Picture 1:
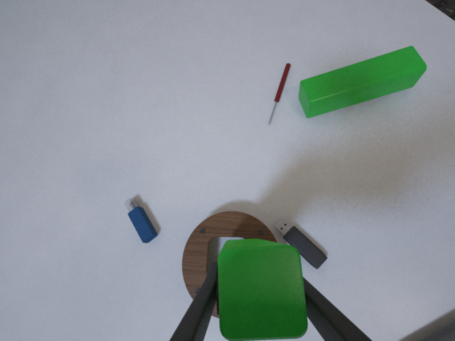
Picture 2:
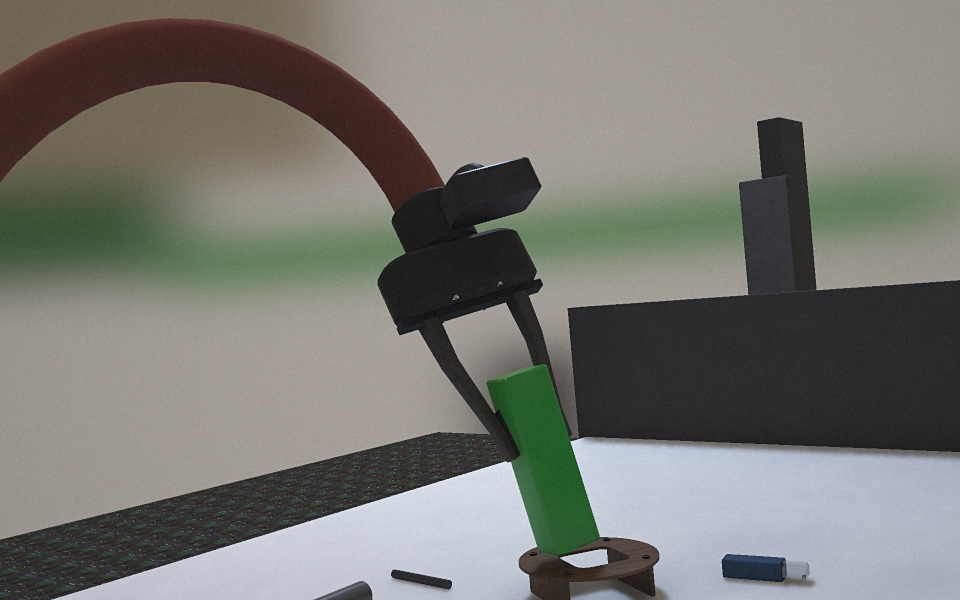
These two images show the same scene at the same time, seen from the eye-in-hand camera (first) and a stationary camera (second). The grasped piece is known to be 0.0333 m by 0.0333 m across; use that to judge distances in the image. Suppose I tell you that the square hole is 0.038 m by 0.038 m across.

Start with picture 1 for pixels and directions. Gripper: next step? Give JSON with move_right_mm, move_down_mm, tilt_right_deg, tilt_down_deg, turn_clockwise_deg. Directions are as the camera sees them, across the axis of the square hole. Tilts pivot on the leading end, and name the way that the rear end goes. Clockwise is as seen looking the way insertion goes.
{"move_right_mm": -16.7, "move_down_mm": -0.7, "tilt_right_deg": -11, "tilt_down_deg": -6, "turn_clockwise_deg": 4}
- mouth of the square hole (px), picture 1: [227, 258]
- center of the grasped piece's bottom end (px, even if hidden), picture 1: [244, 259]
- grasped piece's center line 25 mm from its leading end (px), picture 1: [246, 262]
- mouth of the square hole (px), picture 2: [593, 556]
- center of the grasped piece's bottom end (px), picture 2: [569, 544]
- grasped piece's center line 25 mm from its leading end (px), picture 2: [557, 507]
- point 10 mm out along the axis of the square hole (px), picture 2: [592, 541]
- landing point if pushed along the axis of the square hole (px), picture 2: [570, 561]
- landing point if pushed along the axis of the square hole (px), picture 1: [245, 259]

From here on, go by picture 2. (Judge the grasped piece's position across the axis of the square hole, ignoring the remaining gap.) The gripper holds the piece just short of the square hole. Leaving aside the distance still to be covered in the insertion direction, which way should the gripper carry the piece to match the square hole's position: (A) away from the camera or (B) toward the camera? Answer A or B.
A

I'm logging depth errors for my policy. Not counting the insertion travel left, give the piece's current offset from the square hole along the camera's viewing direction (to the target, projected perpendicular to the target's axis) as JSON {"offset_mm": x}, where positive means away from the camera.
{"offset_mm": -7.3}
